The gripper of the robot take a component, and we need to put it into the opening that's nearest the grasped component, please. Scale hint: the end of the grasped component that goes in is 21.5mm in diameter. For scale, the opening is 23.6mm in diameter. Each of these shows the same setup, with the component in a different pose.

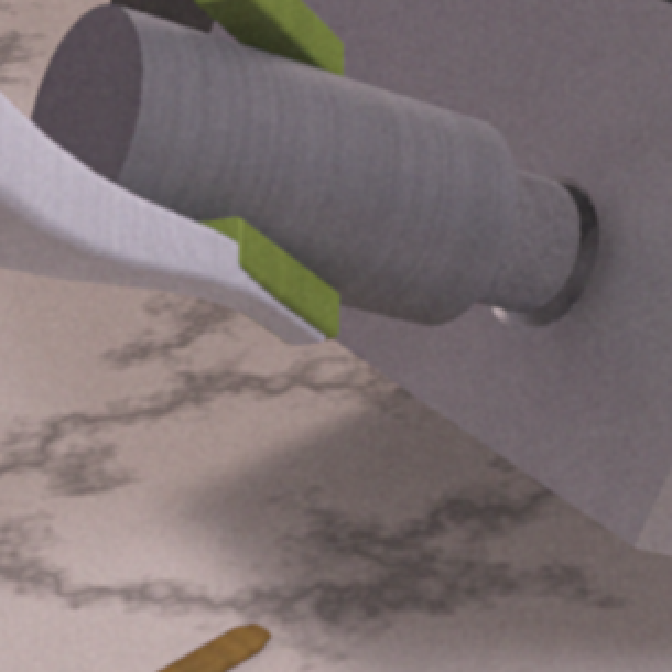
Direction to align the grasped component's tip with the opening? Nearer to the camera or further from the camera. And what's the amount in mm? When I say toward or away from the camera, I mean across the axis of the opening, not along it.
Further, 3 mm
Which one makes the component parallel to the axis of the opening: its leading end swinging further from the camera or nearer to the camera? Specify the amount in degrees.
Further, 3.4°

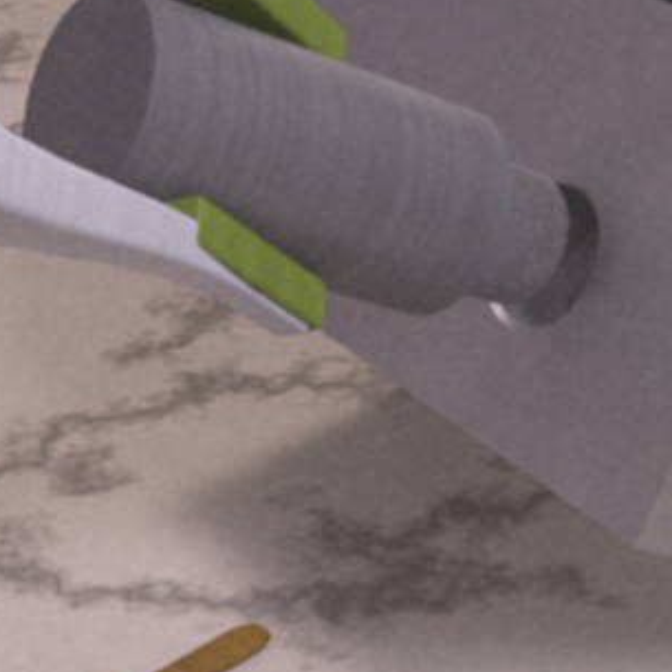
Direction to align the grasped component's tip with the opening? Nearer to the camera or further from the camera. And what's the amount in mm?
Further, 2 mm
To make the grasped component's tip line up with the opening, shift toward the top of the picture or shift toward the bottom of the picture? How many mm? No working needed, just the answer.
Down, 1 mm
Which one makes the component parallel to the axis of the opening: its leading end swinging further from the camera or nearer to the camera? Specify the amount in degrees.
0.0°

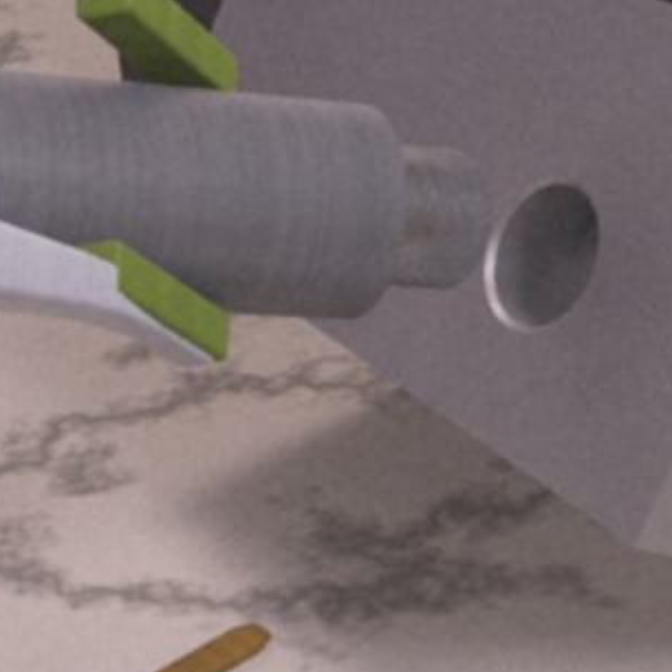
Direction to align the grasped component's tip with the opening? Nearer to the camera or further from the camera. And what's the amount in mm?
0 mm
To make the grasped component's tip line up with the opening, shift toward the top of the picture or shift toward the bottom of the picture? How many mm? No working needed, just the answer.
Down, 1 mm
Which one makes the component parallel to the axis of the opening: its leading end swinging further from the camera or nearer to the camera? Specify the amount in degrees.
Further, 7.7°
